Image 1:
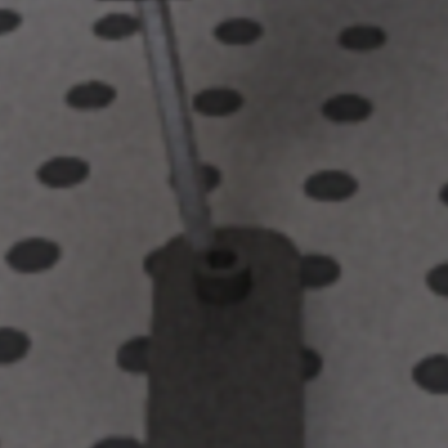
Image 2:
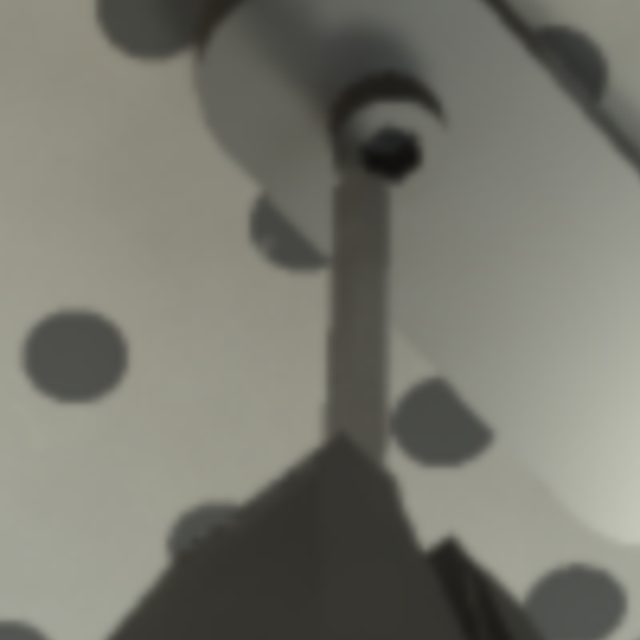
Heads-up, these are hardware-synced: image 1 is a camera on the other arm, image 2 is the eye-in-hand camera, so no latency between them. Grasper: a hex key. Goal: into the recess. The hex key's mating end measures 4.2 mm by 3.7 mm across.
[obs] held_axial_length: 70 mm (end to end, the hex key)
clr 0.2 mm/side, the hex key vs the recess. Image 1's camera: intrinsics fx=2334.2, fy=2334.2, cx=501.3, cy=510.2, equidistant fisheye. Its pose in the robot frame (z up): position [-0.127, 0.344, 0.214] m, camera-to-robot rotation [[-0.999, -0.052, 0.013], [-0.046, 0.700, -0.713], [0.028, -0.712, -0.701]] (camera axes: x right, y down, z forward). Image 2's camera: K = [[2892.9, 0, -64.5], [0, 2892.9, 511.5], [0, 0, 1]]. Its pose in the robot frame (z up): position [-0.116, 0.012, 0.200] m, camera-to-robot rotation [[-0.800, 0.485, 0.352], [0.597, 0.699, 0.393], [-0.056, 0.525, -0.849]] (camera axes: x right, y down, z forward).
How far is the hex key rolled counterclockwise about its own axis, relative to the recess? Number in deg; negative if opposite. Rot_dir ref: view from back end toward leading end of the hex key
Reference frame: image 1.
0

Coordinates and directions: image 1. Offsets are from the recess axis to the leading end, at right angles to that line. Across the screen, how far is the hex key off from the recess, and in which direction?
3 mm to the left

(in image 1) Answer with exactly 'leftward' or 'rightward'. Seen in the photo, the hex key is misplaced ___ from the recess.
leftward

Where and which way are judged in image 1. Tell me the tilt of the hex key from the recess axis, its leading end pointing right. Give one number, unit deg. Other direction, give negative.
6

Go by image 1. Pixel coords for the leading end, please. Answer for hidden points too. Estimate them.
[201, 242]

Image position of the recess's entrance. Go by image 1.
[221, 258]

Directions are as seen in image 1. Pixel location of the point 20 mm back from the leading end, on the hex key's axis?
[176, 125]

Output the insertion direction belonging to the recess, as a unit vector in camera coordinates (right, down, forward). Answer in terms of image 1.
[-0.03, 0.71, 0.70]

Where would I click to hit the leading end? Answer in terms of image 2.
[363, 194]

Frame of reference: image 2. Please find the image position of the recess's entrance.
[391, 154]

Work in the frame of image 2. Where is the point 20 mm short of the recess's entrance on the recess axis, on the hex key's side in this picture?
[415, 285]

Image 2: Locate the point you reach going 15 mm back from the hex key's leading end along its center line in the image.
[359, 308]

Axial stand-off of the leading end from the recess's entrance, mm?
3 mm

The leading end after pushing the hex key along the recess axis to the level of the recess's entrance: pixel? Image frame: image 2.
[360, 176]

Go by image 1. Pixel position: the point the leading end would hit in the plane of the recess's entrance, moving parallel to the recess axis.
[202, 258]

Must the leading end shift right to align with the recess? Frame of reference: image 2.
Yes
